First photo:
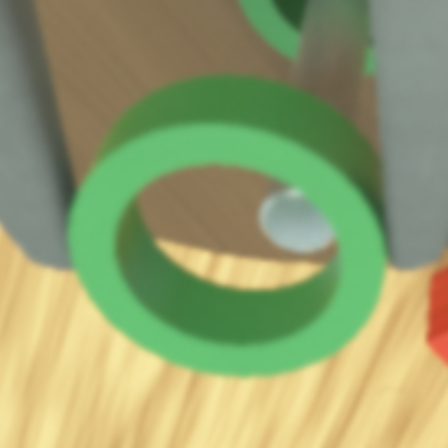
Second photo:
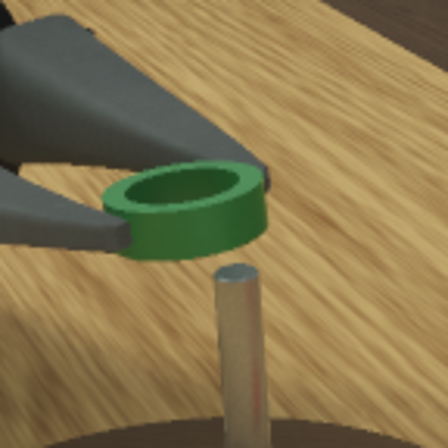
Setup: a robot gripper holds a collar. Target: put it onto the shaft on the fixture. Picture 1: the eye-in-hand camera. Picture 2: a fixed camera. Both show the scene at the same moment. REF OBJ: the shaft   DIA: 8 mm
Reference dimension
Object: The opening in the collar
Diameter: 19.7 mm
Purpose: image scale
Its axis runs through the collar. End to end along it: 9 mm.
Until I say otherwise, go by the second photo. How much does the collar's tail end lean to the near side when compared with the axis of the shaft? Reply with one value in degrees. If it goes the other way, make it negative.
-3
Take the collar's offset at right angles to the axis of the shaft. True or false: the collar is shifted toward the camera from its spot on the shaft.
False
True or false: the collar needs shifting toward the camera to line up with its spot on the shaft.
True
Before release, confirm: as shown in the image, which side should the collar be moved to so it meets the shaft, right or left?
Right
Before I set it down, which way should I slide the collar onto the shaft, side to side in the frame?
Right
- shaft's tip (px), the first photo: (300,224)
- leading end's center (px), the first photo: (245,203)
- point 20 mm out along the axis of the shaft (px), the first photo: (272,369)
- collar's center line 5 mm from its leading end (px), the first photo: (235,234)
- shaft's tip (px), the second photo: (236,271)
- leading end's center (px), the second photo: (188,234)
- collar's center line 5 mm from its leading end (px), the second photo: (184,206)
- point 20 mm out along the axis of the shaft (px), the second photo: (227,158)
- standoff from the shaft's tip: 5.9 mm
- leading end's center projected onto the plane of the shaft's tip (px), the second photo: (191,267)
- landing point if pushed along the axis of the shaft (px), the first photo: (254,164)
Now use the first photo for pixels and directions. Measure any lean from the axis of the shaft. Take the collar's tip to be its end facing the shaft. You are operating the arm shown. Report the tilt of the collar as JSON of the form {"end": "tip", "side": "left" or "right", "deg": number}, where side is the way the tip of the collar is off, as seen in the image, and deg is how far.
{"end": "tip", "side": "right", "deg": 2}
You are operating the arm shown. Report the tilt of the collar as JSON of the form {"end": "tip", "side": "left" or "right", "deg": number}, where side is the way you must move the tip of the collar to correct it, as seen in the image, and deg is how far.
{"end": "tip", "side": "left", "deg": 2}
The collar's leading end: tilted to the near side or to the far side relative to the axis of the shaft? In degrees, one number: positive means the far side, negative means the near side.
+4
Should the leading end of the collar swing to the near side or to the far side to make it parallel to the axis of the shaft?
near side
